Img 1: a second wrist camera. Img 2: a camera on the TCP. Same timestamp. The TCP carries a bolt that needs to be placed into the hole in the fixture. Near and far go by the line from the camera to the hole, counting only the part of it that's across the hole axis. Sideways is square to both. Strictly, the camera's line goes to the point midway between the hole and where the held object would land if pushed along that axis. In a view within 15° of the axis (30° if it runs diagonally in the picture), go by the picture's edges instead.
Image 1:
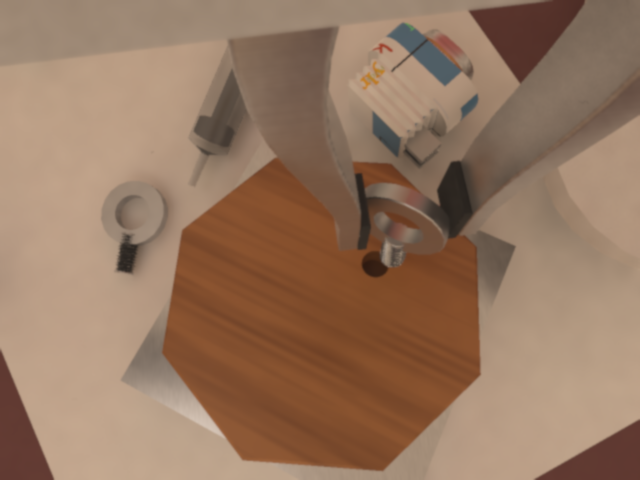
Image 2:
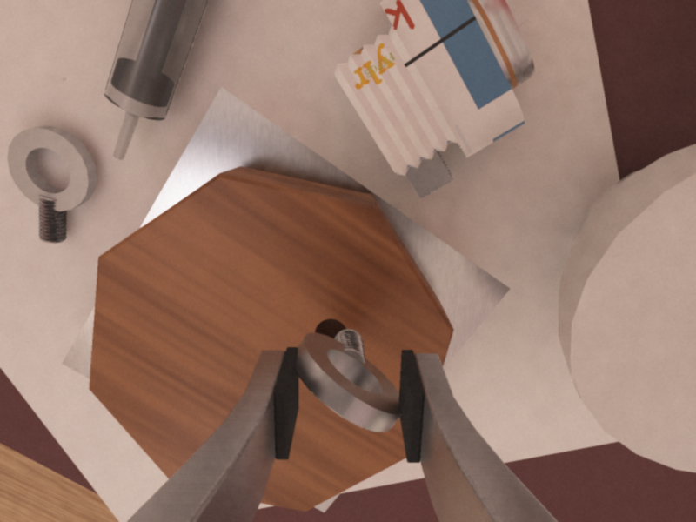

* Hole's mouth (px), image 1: [375, 264]
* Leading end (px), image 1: [392, 256]
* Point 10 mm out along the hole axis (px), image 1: [378, 255]
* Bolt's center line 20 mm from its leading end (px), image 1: [399, 228]
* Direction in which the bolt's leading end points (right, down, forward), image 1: [0.03, 0.42, 0.91]
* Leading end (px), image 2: [348, 342]
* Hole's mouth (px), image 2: [330, 333]
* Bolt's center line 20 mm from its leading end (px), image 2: [348, 371]
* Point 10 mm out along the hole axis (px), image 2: [329, 350]
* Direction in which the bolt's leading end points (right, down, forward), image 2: [0.00, -0.15, 0.99]
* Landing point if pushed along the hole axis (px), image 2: [348, 333]
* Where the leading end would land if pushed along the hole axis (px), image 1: [390, 261]

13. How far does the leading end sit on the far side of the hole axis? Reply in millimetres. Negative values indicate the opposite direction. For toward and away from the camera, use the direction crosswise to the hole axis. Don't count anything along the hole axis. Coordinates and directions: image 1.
2.6

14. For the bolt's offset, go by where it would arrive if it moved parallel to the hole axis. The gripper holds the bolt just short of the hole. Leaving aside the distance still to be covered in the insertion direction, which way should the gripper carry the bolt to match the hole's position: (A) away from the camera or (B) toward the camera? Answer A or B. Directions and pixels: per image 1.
B

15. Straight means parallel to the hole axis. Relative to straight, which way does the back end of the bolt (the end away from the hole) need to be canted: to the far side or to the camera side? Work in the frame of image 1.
Camera side

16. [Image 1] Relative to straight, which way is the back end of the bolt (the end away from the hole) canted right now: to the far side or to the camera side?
Far side

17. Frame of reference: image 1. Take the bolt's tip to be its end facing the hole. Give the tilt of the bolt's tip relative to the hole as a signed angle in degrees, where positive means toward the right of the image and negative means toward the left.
+2.7°

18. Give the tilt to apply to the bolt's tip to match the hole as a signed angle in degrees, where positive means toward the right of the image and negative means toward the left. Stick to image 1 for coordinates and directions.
-2.7°

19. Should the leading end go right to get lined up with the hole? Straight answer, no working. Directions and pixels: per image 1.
No

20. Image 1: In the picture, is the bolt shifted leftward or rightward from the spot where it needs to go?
It's shifted rightward.
